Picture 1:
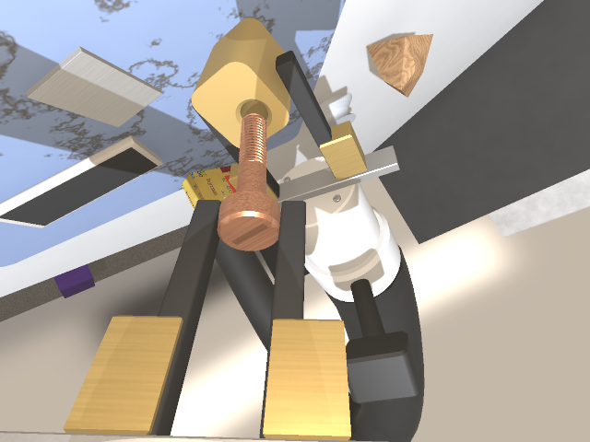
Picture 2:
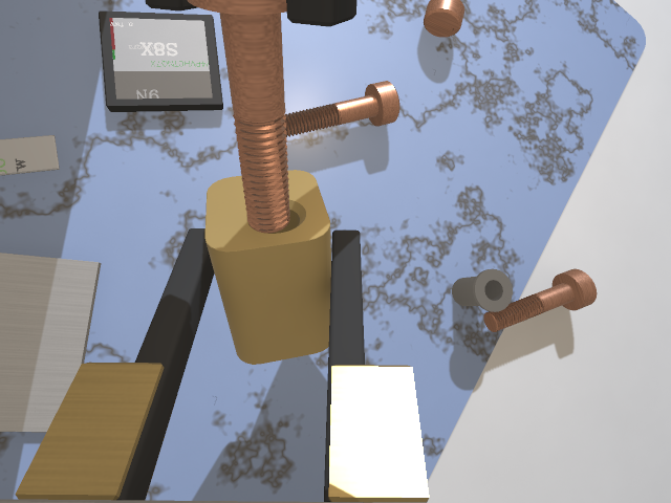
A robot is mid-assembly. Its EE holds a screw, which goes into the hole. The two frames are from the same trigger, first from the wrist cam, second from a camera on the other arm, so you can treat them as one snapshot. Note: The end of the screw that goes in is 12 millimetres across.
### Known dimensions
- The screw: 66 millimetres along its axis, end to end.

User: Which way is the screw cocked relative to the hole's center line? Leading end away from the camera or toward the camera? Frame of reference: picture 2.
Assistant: away

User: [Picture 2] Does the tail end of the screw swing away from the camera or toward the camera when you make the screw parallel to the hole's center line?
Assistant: away

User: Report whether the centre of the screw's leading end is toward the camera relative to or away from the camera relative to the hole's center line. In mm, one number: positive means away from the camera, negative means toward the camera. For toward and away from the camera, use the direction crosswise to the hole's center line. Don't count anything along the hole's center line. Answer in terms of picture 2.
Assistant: -2.9

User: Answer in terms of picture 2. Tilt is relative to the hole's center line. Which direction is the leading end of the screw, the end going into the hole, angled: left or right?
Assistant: left

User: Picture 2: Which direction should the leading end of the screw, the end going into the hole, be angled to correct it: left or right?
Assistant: right

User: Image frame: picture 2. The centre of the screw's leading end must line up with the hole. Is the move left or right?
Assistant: right

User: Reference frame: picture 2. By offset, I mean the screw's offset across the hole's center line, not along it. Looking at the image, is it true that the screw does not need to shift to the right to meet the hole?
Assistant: No

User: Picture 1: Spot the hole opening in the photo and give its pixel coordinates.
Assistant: (253, 115)

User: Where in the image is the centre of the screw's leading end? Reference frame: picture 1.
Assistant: (254, 123)

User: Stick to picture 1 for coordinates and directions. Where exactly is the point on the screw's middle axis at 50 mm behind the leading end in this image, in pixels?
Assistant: (250, 200)

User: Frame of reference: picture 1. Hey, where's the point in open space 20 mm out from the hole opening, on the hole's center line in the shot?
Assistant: (248, 141)

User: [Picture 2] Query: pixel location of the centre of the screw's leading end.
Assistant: (269, 220)

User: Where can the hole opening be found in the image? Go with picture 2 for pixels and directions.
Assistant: (276, 215)

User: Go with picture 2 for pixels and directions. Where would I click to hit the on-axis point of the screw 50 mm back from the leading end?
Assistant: (251, 27)

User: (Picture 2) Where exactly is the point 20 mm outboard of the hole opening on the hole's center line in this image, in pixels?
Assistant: (268, 151)

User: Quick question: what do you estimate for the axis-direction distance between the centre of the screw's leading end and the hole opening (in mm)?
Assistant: 0.6 mm

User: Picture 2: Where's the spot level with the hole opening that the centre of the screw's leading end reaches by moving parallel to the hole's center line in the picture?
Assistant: (269, 221)

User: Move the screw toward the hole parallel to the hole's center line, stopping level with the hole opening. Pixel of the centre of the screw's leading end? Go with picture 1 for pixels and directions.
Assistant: (254, 122)

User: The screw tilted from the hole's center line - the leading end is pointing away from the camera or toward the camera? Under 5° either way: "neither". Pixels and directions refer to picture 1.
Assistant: neither

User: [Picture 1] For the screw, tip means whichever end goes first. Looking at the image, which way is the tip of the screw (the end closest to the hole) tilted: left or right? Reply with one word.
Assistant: left

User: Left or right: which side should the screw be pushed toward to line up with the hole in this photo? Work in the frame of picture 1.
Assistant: left

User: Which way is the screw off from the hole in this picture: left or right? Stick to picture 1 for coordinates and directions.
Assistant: right
